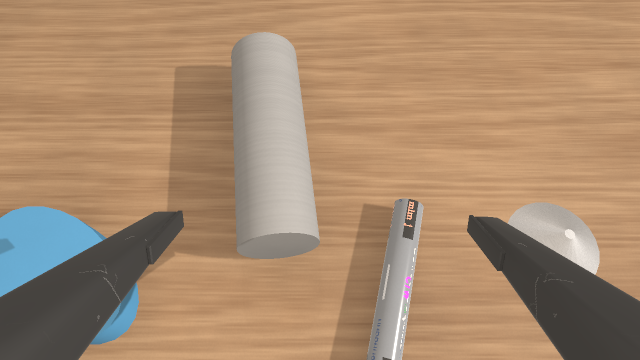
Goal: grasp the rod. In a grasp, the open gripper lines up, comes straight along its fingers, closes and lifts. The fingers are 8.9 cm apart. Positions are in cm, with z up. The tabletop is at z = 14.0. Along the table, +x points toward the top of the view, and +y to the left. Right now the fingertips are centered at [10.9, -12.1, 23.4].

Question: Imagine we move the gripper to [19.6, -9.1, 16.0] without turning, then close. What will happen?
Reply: It's held firmly, and lifts cleanly.

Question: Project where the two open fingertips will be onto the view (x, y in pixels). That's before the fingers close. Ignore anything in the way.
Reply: [195, 123] and [347, 125]

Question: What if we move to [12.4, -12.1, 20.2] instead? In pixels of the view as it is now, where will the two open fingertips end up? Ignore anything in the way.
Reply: [214, 211] and [434, 215]

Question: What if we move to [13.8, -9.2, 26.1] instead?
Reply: [68, 88] and [377, 92]

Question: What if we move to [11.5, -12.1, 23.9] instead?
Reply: [181, 193] and [469, 198]

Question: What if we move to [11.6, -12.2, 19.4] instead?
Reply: [217, 237] and [432, 240]

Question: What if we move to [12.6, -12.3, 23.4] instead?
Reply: [196, 170] and [464, 174]
